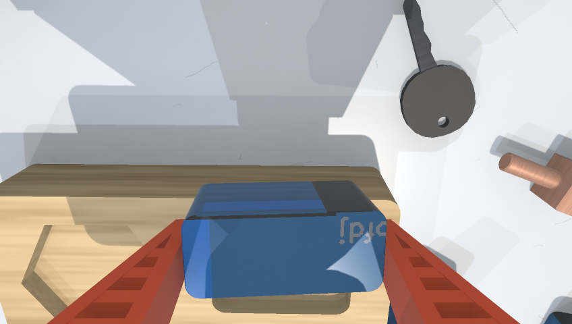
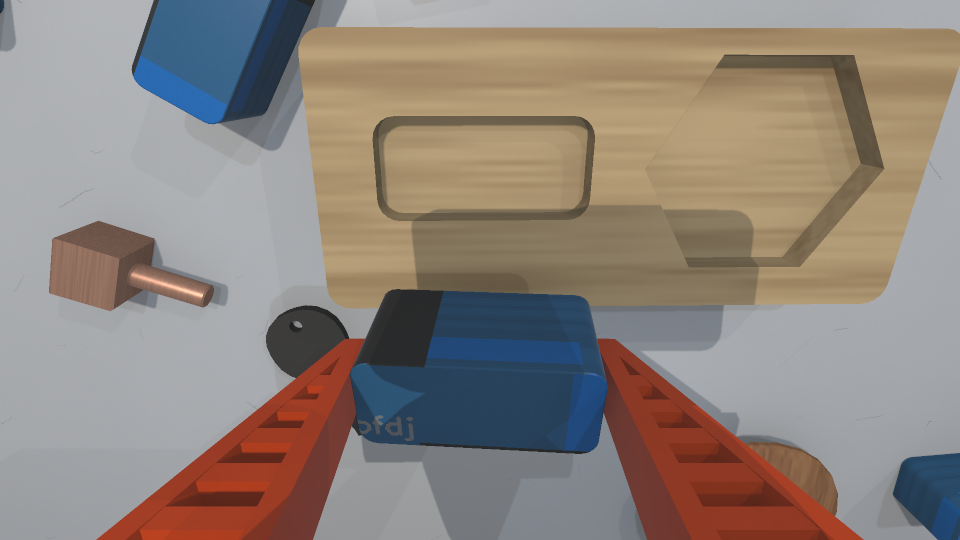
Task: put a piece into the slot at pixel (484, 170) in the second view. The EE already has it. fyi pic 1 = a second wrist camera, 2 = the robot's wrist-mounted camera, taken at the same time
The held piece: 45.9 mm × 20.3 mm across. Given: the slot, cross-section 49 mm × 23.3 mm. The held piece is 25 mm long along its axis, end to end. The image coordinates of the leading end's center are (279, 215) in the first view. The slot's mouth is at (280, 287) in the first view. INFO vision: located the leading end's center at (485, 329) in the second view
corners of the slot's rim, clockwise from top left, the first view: (208, 257), (353, 259), (349, 314), (212, 312)
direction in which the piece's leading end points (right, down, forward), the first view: [-0.07, -0.23, 0.97]
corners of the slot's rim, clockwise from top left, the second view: (370, 116), (596, 115), (588, 219), (378, 221)
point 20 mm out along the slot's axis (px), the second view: (487, 188)
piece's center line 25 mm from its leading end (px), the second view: (477, 409)
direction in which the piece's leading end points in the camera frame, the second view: [0.07, -0.49, 0.87]
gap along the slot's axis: 11 mm
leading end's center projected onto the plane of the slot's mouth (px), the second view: (483, 307)
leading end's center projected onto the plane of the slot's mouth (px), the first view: (280, 198)
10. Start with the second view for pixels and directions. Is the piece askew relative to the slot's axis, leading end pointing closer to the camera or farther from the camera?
closer
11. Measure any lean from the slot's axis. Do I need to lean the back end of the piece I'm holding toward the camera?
Yes.
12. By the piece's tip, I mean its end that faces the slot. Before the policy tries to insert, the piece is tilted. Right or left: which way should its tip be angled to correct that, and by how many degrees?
Left, 6 degrees
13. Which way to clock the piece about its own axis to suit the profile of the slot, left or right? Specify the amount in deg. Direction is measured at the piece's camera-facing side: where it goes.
0 degrees
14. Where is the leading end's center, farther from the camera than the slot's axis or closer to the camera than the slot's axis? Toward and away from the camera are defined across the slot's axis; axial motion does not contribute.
farther
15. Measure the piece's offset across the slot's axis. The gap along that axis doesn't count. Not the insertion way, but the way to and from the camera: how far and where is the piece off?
34 mm too far from the camera
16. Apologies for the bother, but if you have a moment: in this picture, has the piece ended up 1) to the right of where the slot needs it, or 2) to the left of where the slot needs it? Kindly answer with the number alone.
2
